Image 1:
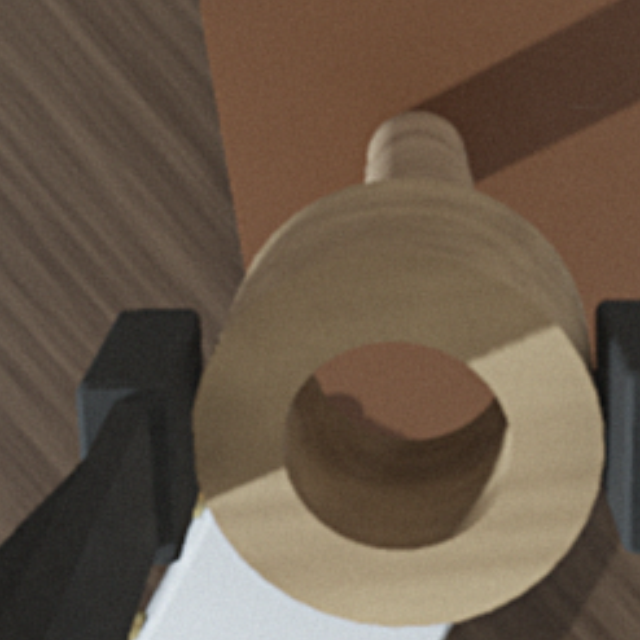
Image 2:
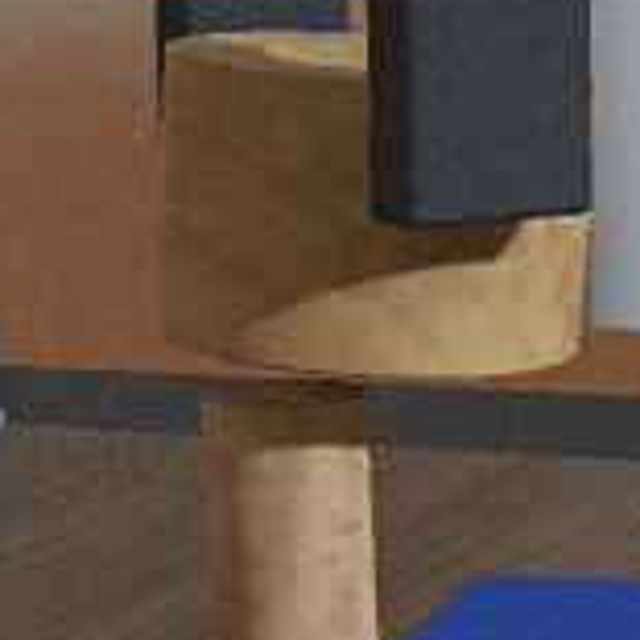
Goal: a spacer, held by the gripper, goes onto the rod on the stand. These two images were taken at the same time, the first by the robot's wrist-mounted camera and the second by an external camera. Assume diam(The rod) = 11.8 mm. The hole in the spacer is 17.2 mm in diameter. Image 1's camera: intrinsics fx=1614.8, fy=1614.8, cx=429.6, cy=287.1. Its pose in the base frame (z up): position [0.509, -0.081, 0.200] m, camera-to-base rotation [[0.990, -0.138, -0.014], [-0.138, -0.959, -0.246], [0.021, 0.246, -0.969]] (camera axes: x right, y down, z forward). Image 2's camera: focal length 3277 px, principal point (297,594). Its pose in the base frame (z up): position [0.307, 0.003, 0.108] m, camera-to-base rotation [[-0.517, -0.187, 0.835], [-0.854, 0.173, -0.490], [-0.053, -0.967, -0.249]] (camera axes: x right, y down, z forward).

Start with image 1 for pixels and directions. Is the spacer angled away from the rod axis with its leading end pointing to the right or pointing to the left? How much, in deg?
3° right

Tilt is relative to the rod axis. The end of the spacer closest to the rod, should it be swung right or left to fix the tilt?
It should be swung left.

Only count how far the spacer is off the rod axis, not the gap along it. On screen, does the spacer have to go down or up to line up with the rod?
Up

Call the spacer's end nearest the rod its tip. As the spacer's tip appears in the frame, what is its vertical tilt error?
Tip tilted up

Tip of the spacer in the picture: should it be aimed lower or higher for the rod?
lower

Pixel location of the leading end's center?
(409,348)

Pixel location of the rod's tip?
(425,270)

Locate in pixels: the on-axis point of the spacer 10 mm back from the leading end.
(403,395)

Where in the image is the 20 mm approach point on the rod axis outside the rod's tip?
(429,333)

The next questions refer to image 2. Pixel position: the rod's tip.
(283,393)

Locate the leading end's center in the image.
(365,336)

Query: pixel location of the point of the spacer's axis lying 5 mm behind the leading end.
(369,267)

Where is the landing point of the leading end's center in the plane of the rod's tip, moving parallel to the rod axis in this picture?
(367,386)

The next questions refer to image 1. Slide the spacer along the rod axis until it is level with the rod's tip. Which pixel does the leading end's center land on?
(409,337)

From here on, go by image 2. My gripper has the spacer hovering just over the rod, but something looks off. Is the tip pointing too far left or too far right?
Too far left.

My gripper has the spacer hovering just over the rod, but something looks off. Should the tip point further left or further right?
Further right.
